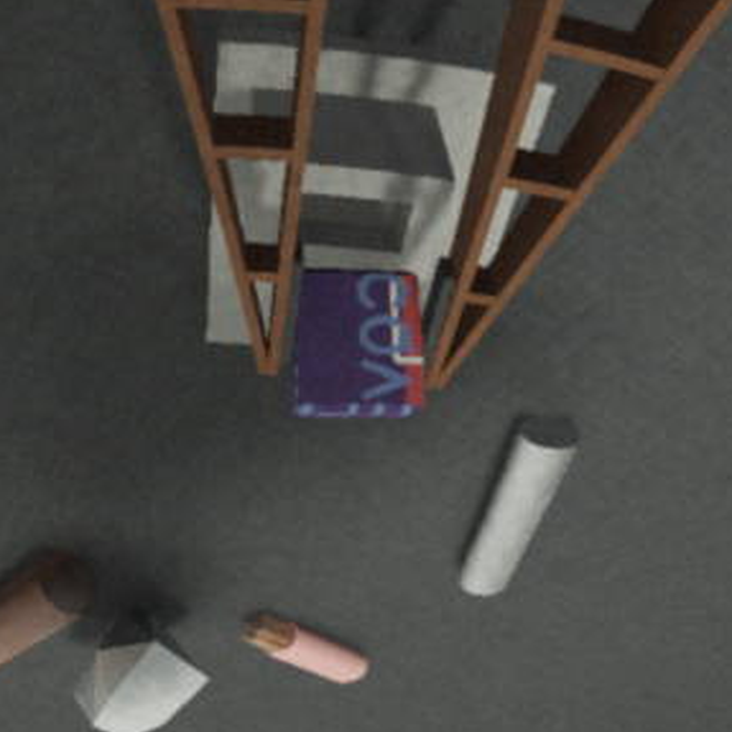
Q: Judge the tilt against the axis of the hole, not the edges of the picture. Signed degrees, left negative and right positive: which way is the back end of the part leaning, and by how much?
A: -3°
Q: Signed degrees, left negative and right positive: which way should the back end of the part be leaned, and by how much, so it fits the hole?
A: +3°
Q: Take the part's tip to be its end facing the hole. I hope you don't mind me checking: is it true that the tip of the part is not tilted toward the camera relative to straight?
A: No
